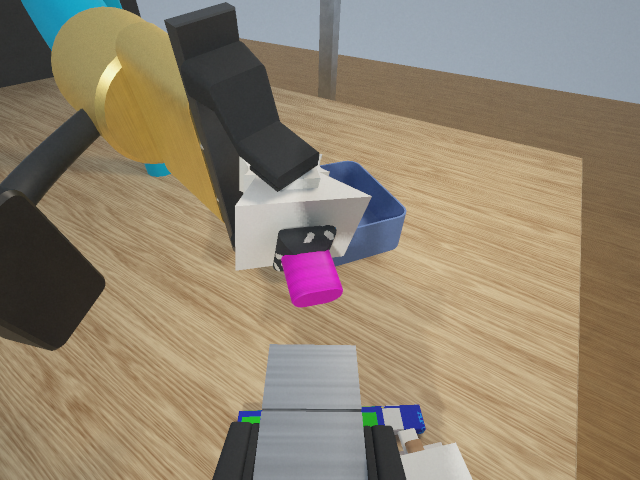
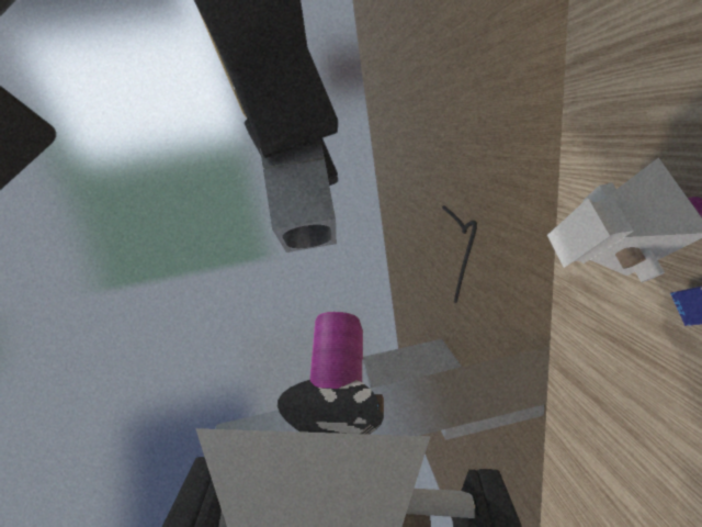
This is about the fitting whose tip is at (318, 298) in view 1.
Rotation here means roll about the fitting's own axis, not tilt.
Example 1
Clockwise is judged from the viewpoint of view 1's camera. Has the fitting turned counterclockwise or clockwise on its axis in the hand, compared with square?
clockwise
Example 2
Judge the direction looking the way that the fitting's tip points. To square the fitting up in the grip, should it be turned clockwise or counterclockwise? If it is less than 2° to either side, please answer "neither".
clockwise
